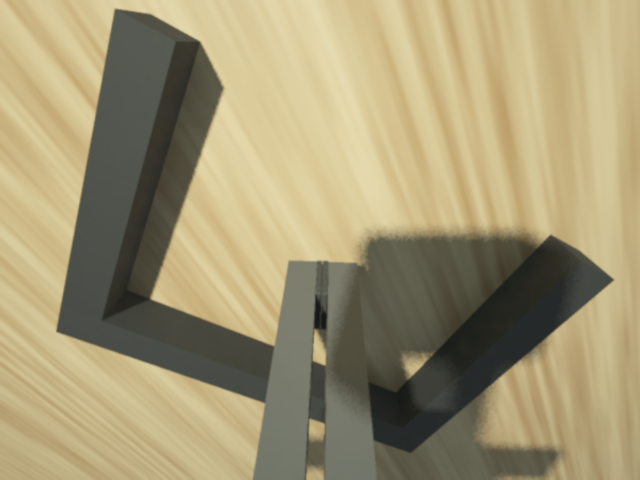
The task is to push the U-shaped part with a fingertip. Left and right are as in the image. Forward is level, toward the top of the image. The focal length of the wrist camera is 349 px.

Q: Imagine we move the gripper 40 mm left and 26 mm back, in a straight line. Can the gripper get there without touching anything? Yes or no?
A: No

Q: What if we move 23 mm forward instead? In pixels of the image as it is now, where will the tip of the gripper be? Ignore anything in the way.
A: (322, 219)
